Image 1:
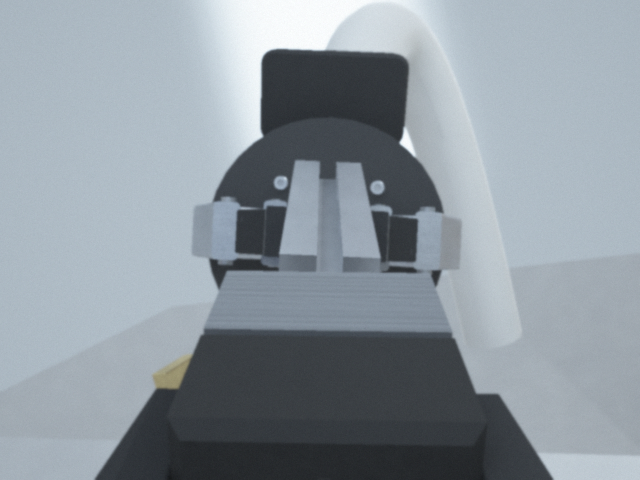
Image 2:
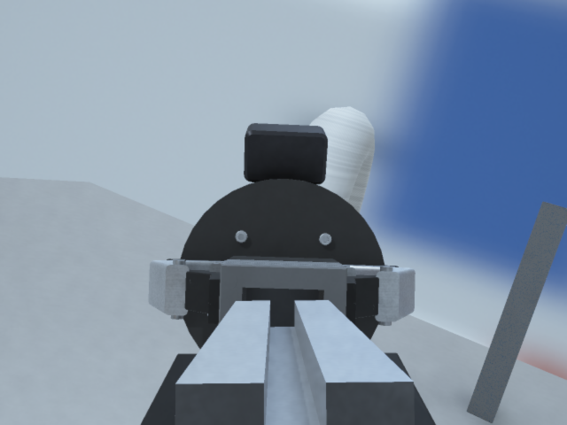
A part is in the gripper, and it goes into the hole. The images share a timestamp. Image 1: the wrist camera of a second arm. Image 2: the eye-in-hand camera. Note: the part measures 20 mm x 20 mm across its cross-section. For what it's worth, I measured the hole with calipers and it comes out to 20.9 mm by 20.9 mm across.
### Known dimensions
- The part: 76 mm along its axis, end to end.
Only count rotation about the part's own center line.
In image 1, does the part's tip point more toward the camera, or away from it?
toward
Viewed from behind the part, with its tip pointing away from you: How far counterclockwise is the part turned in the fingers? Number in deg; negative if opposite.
0
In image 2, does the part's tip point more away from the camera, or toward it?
away
